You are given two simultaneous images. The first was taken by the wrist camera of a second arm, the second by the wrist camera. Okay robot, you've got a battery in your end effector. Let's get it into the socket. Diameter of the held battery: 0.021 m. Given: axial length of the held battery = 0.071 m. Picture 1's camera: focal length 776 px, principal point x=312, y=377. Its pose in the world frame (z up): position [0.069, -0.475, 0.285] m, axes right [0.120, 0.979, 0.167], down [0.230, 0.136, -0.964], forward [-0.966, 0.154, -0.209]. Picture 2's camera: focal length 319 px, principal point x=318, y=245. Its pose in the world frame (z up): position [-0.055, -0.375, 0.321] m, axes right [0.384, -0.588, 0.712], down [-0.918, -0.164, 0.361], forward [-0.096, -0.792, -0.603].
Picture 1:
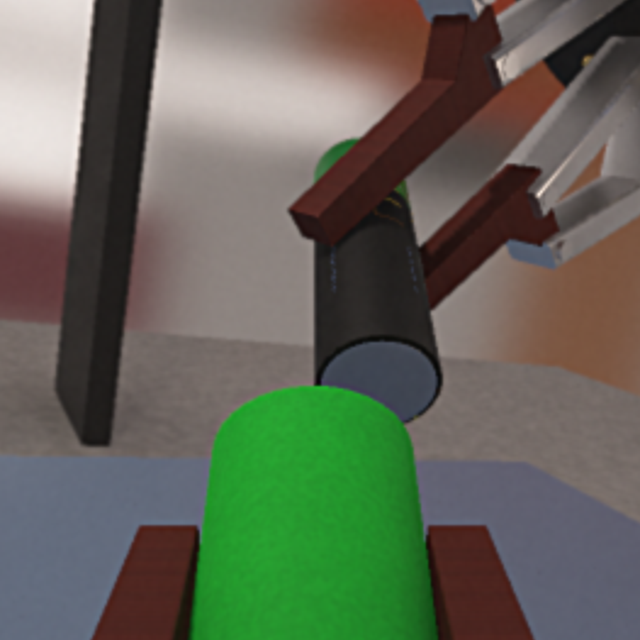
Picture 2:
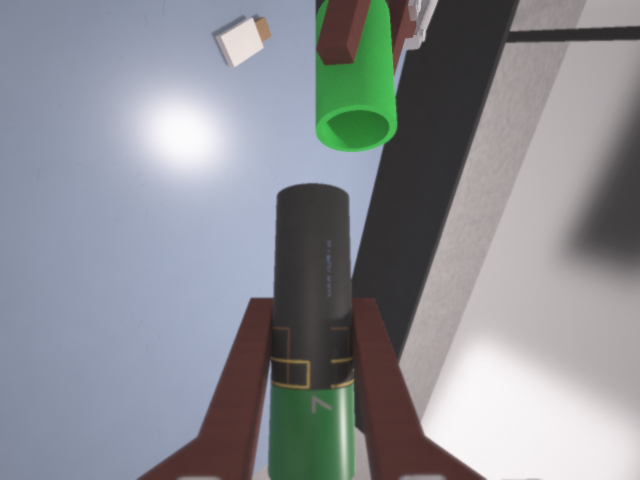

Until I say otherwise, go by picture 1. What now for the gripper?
Move the battery 10 mm left and 11 mm closer to the camera. Then slide it straight in.
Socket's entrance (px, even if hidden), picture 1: x=312, y=459
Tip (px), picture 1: x=378, y=386
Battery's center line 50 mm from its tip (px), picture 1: x=363, y=225
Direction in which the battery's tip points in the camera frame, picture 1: [0.00, 0.67, -0.74]
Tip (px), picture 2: x=312, y=197
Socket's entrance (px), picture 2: x=355, y=131
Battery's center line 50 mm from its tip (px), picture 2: x=312, y=381
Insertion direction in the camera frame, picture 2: [0.00, -0.97, 0.23]
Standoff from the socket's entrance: 25 mm
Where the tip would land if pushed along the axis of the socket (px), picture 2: x=313, y=120
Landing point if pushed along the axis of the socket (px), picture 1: x=390, y=509

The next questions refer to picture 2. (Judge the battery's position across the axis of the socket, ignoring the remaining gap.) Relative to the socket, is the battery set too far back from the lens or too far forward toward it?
Too far forward toward the lens, 6 mm.

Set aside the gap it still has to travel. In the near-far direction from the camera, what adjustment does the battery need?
Move it farther from the camera.
